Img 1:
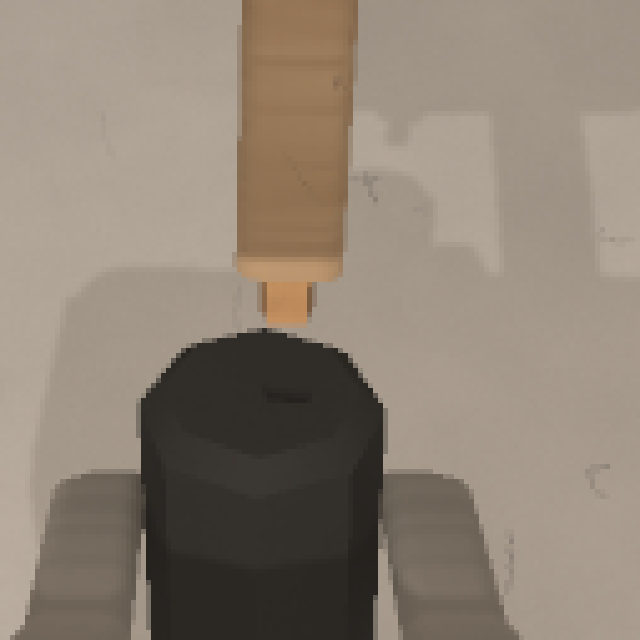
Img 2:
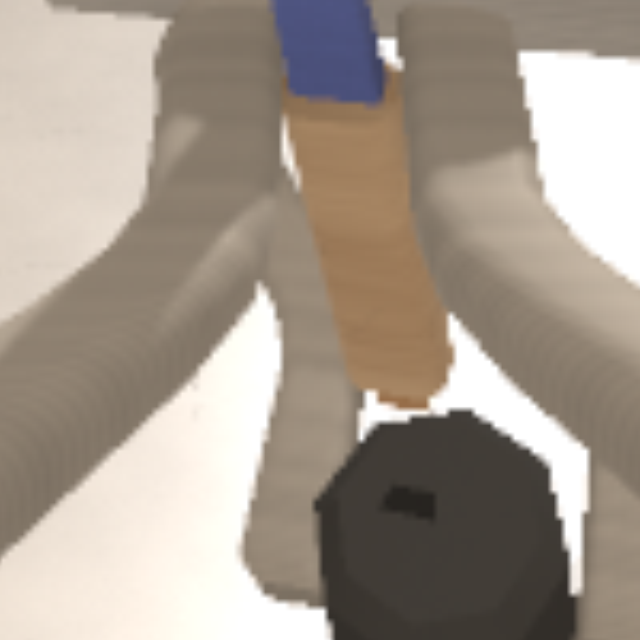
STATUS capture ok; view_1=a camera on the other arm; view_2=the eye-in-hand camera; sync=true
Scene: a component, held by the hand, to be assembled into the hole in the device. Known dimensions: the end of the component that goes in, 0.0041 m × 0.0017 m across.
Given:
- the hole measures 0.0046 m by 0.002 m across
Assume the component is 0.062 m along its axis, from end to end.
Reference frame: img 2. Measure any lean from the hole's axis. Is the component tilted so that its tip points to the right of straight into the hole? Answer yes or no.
yes

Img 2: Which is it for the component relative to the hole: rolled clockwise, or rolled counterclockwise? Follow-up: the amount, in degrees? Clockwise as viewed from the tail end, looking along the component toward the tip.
Can't tell exactly from this view: somewhere between 13° clockwise and 15° counterclockwise. A closer look or another angle would help.

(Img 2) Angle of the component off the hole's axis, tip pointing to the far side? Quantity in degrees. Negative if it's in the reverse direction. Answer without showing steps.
2

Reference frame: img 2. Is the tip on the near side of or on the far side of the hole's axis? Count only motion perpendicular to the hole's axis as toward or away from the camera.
far side

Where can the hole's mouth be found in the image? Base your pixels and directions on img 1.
(289, 393)

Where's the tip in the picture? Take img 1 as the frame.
(286, 318)

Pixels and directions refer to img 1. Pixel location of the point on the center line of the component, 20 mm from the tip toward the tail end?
(296, 76)

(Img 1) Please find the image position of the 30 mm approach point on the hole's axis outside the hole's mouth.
(292, 55)

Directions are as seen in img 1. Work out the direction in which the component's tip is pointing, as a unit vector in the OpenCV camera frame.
[-0.02, 0.92, 0.39]

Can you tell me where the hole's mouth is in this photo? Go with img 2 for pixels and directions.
(410, 501)

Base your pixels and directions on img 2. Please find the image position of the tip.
(408, 399)

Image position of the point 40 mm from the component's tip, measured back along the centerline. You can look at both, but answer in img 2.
(325, 26)

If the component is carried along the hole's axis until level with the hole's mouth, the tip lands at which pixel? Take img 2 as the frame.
(420, 473)

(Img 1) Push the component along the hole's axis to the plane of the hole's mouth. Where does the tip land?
(285, 412)
